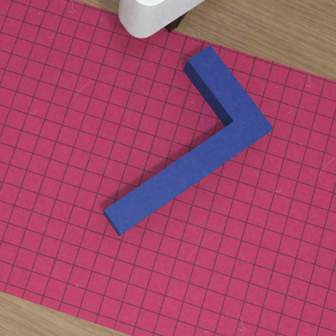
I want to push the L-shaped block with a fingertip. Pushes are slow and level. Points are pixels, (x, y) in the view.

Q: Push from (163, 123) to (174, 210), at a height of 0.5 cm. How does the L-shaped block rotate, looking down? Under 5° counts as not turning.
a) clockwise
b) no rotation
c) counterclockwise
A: c
